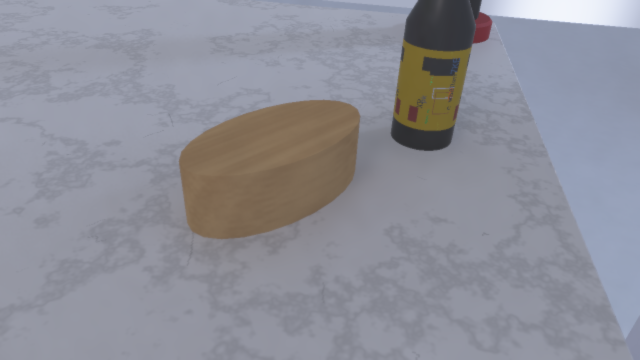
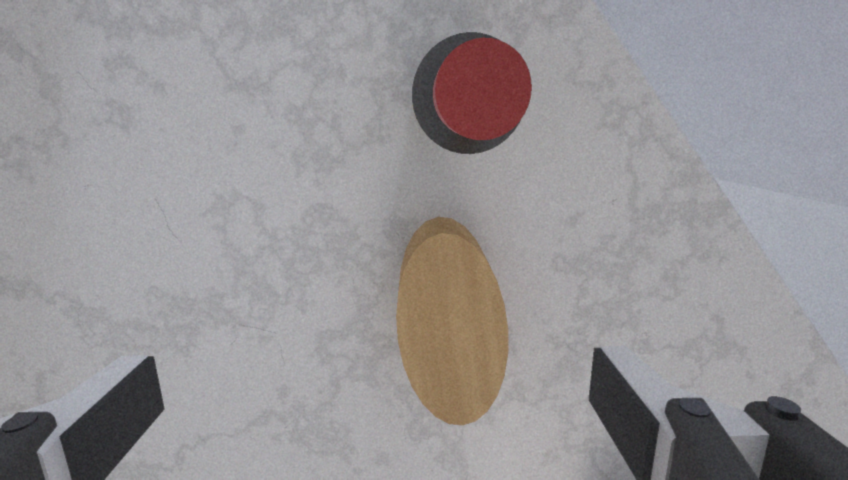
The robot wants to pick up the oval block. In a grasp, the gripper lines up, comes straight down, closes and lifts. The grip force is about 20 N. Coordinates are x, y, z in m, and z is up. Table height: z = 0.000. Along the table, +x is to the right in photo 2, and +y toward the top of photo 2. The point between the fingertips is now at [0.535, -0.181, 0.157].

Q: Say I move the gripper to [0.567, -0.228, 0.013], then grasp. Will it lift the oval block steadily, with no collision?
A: Yes

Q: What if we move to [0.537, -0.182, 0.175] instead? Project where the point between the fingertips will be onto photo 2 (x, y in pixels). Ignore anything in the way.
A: [380, 436]

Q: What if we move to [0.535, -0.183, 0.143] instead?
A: [381, 356]

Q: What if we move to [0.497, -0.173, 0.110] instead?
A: [271, 276]

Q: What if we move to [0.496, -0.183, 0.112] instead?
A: [267, 307]

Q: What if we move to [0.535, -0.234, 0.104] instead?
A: [393, 421]

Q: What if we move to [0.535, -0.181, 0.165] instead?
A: [373, 401]
